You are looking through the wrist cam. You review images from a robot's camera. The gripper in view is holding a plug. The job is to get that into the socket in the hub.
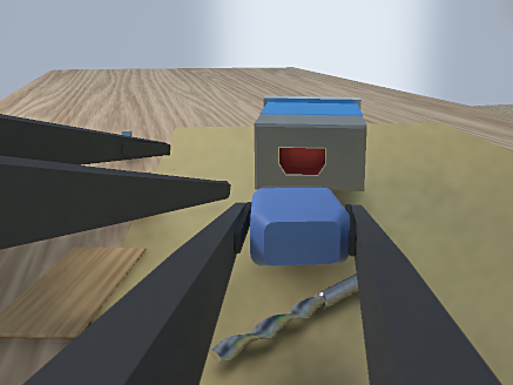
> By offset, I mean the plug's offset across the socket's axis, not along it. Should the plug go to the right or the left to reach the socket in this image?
The right
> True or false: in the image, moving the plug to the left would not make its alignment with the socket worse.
False
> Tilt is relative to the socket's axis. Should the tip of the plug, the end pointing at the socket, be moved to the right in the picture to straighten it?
Yes
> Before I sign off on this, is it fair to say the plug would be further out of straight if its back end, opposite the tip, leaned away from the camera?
No
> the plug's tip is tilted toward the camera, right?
no
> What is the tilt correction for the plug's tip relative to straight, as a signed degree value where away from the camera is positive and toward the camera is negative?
-8°
